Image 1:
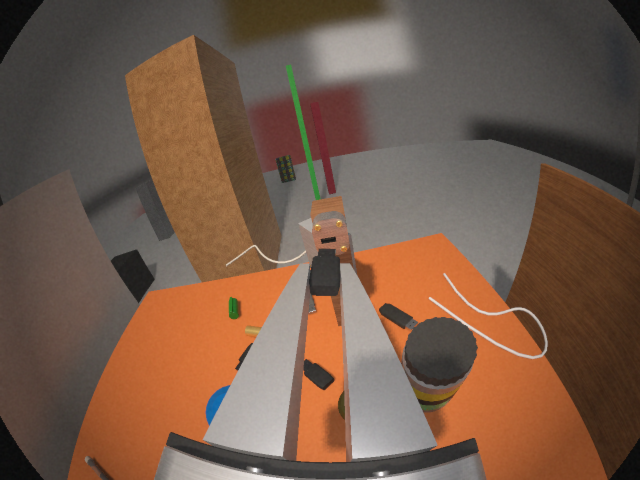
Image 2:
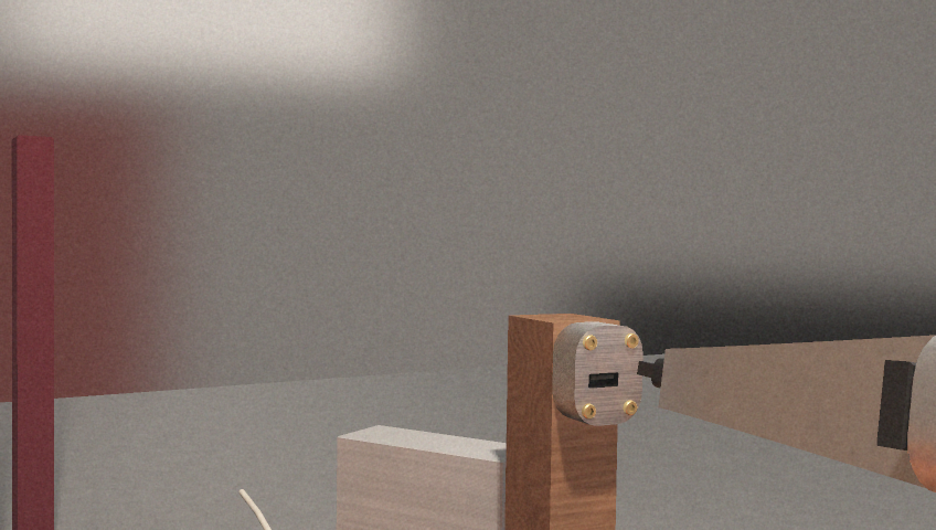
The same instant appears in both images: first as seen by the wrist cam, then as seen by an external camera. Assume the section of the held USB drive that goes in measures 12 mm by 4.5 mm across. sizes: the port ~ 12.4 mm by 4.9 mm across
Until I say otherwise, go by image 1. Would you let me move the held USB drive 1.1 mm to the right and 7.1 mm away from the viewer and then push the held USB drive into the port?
Not yet. Swing the held USB drive's tail end 2.9° to the right, pivoting on its tip. Turn it 9.9° anticlockwise, as seen from its tail end. Then make that move, and slide it straight in.
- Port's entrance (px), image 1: x=328, y=240
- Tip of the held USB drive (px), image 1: x=327, y=251
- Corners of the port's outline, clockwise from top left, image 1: x=320, y=238, x=335, y=236, x=336, y=241, x=321, y=244
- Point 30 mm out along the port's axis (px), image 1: x=328, y=261
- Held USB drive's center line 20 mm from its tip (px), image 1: x=325, y=268
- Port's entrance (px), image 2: x=603, y=380
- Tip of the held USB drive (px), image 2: x=652, y=369
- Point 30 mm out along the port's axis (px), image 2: x=657, y=393
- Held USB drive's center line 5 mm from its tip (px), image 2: x=662, y=372
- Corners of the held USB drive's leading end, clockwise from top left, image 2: x=638, y=360, x=669, y=365, x=666, y=379, x=636, y=374
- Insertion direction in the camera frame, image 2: [-0.45, -0.04, 0.89]
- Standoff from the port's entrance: 27.0 mm
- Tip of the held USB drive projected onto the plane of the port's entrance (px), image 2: x=604, y=359
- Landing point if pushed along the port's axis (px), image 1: x=327, y=232
